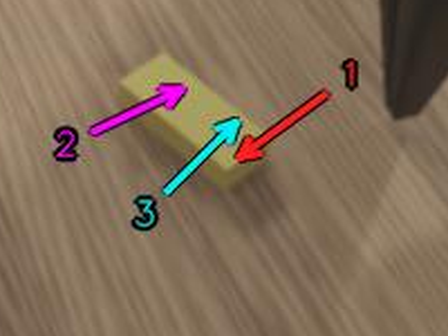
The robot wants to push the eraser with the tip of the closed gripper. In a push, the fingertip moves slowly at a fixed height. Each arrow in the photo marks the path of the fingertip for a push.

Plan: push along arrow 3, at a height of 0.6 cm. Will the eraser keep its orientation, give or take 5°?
No
